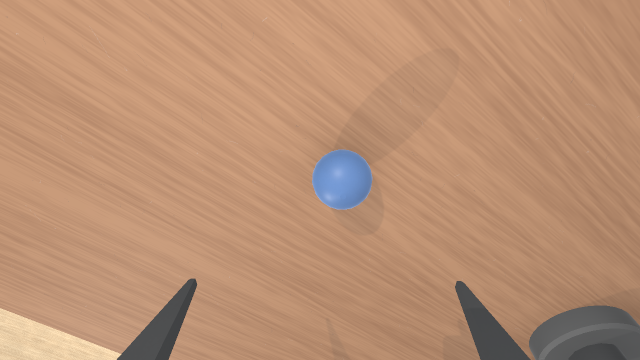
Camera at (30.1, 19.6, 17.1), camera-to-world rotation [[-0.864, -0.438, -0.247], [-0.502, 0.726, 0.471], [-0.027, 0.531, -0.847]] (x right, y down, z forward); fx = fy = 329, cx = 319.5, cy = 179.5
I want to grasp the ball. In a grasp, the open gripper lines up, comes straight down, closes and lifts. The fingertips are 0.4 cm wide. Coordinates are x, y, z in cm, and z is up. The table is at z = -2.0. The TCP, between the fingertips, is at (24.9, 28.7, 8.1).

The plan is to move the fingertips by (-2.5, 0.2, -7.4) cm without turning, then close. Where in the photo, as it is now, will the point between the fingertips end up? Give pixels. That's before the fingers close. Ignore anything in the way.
(360, 202)

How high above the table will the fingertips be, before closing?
2.7 cm

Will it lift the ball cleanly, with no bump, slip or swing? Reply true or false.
false

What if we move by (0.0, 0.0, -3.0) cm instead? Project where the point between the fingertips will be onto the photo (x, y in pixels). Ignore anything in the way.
(325, 232)

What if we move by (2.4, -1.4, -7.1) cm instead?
(301, 149)

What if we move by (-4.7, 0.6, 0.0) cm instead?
(408, 328)
